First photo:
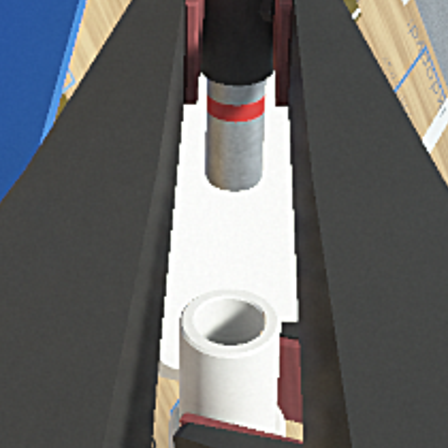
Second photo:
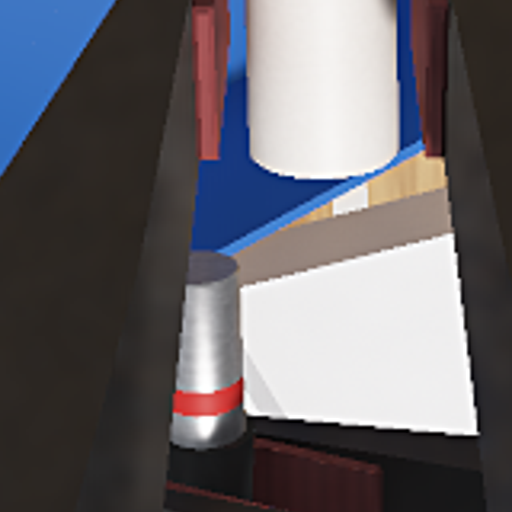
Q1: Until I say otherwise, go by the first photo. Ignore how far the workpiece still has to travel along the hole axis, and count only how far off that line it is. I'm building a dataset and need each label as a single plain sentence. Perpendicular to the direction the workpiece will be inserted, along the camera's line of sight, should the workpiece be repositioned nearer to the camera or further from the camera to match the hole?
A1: It should be repositioned nearer to the camera.
